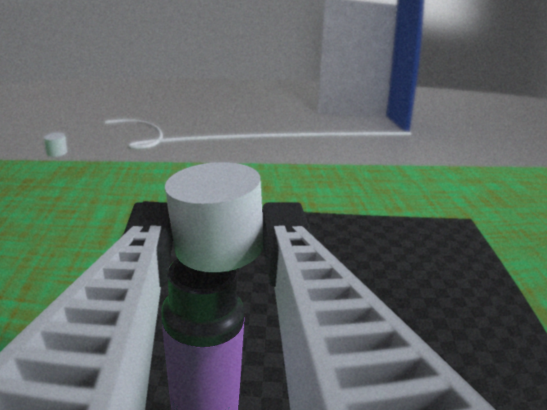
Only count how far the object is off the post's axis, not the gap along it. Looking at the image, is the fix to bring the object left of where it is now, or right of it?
The fix is to bring it left.
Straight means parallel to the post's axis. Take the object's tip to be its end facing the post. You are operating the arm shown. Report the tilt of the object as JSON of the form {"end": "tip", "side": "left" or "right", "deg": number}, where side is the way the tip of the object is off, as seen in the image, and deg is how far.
{"end": "tip", "side": "right", "deg": 6}
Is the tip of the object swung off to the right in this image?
Yes.
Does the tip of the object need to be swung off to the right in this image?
No.
